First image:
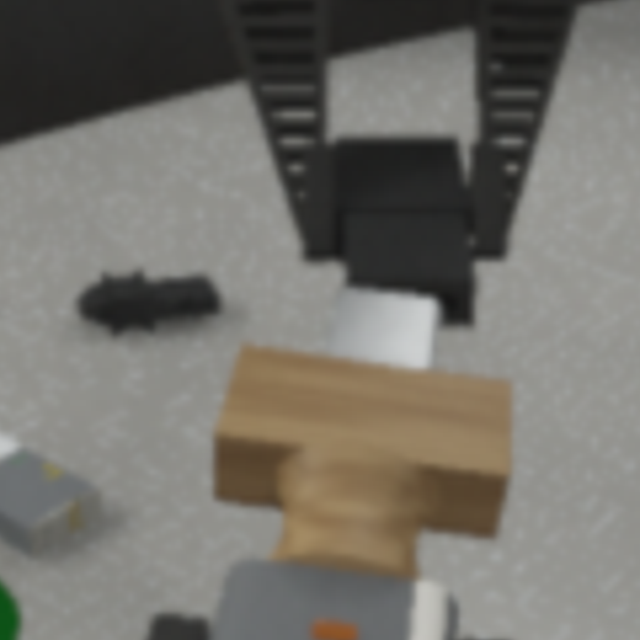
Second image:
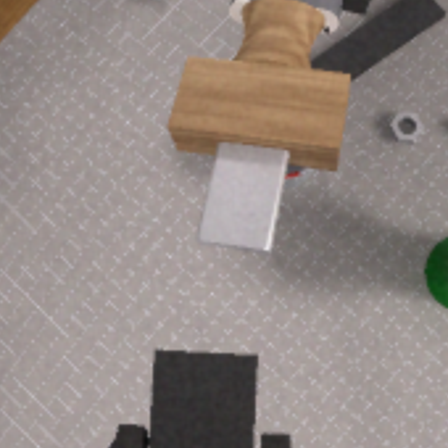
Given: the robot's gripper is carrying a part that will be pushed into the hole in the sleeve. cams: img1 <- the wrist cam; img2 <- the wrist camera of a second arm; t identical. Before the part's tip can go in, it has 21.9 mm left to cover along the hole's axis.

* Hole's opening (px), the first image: (410, 304)
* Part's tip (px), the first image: (387, 301)
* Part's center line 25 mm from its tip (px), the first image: (371, 401)
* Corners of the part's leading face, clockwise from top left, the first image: (339, 286), (438, 300), (436, 316), (337, 303)
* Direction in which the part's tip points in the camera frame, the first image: [0.03, -0.61, 0.79]
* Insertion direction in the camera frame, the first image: [-0.10, -0.58, 0.81]
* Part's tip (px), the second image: (232, 247)
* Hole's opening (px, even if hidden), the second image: (207, 354)
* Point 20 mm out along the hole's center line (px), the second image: (212, 269)
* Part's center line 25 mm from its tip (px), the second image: (254, 143)
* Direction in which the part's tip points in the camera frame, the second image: [-0.17, 0.96, -0.23]
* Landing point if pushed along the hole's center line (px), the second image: (226, 349)
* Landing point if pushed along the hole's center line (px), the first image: (383, 233)
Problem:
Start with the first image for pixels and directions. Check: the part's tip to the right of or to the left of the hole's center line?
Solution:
Left
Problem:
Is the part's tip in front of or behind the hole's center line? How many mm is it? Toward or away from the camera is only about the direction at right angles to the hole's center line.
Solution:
14.8 mm in front
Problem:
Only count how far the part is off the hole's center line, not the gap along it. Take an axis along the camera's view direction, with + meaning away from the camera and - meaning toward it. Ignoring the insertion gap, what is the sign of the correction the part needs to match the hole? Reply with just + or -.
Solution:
+
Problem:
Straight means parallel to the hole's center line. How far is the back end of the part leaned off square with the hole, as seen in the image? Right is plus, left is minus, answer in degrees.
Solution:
-8°
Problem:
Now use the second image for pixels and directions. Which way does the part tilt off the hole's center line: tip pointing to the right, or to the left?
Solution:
Left
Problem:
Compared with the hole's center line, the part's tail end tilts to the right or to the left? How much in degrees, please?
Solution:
8 degrees right
